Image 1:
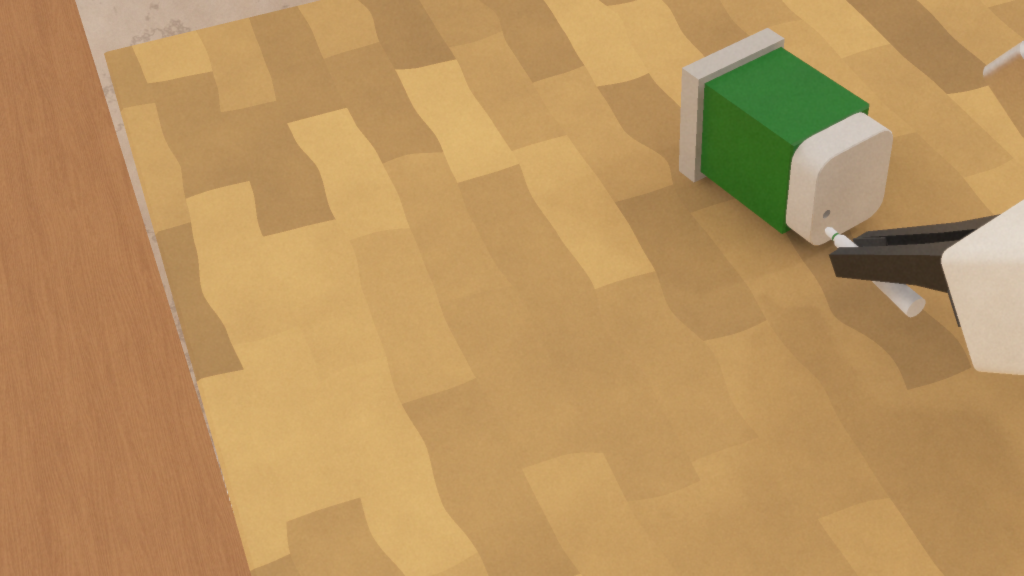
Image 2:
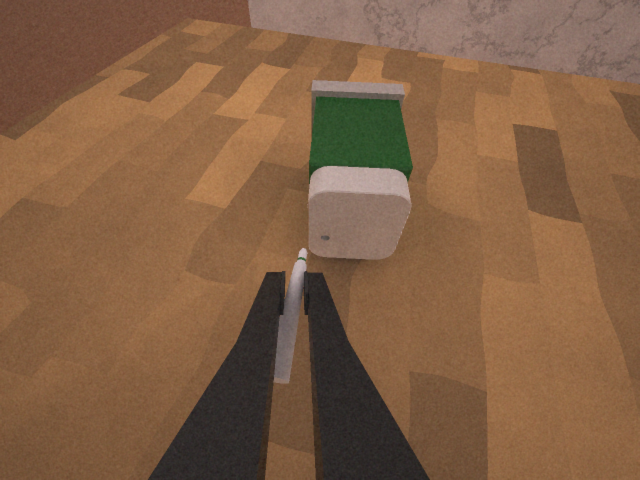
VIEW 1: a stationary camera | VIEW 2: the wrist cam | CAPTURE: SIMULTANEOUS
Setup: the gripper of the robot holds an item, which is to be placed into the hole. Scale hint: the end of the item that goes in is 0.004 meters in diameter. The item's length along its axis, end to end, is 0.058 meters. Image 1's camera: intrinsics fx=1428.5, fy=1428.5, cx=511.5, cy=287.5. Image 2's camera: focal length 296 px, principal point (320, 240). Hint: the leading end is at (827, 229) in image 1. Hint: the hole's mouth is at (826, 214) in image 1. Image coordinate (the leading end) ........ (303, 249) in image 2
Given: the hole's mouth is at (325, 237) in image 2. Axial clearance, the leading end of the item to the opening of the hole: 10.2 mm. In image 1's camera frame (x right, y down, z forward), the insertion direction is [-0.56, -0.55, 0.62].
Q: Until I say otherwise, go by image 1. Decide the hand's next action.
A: Swing the item's back end 4.0° toward the top of the picture and 3.6° away from the viewer, pivoting on its leading end. Move the item 5.1 mm toward the top of the picture and 9.2 mm away from the viewer. Then push it straight in.
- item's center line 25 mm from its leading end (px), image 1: (863, 261)
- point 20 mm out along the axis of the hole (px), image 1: (858, 237)
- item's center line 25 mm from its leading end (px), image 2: (293, 296)
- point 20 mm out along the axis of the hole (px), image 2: (323, 272)
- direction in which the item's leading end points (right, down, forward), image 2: [0.14, -0.80, 0.59]
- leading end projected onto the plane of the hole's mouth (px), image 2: (305, 232)
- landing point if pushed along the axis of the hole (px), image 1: (810, 217)
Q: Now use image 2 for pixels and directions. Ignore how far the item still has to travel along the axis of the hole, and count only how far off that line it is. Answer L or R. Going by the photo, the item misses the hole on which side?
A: L
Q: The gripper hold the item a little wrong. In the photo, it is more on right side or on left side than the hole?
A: Left side
